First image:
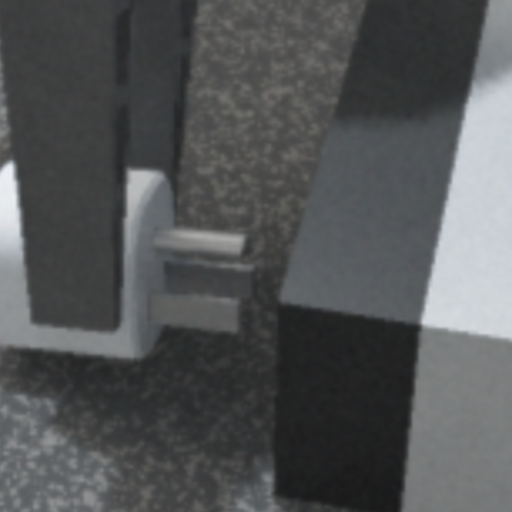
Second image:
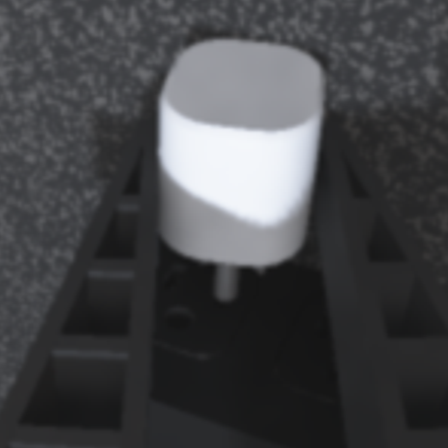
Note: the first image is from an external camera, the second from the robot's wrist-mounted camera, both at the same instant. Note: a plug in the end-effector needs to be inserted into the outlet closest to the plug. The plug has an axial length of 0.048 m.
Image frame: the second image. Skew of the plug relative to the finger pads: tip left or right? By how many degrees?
0°

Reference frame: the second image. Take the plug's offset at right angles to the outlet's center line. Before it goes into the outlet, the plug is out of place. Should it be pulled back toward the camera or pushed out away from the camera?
Pushed out

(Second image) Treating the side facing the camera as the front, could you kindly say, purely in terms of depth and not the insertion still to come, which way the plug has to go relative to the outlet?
Toward the back

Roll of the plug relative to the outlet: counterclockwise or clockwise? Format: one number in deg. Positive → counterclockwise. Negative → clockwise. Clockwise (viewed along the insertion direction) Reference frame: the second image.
13

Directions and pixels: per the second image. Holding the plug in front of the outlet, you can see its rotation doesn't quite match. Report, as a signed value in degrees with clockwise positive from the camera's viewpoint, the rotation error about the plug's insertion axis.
-13 degrees

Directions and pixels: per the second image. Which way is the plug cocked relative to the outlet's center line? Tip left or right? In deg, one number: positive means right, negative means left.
-2

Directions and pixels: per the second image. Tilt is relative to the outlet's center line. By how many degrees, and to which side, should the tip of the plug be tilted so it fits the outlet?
2° to the right

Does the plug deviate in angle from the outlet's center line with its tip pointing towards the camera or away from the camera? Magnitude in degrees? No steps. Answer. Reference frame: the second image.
4° towards

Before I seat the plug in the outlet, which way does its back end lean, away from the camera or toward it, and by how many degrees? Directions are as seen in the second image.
Away from the camera, by 4 degrees.
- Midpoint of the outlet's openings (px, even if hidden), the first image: (302, 319)
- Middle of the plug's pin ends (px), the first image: (247, 275)
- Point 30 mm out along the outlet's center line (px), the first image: (142, 293)
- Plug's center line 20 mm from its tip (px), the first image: (144, 265)
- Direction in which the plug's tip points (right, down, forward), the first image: [0.97, 0.09, -0.20]
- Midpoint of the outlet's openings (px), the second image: (189, 300)
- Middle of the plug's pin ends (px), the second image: (229, 275)
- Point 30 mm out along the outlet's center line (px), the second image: (190, 203)
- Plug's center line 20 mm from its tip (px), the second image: (236, 202)
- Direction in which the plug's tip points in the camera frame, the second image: [0.03, 0.88, 0.48]
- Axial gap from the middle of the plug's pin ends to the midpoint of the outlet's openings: 1.22 cm
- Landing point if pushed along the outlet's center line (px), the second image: (227, 311)
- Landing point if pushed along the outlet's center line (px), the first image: (311, 285)

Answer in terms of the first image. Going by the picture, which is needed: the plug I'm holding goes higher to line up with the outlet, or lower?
lower

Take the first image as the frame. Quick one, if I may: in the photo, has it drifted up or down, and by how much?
Up, 6.4 mm
